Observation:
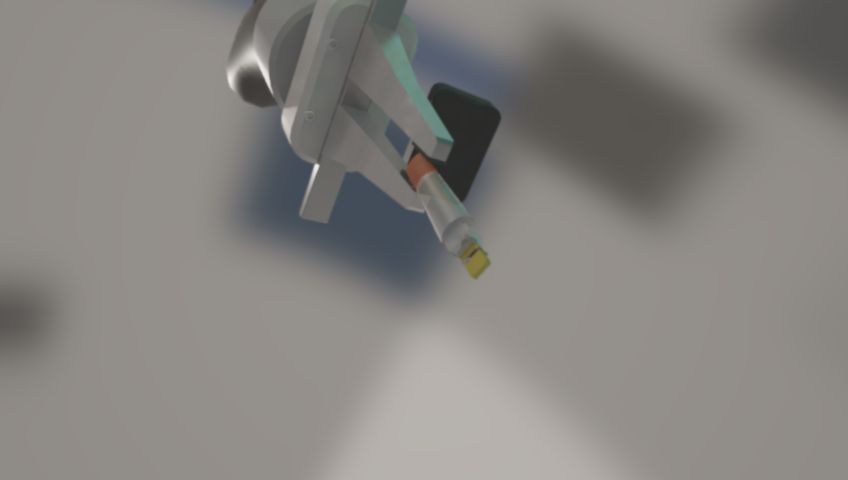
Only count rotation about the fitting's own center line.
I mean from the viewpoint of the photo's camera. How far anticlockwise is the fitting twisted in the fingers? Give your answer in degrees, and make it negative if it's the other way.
-16

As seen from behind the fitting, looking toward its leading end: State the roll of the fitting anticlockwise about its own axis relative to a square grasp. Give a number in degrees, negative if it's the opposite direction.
+16
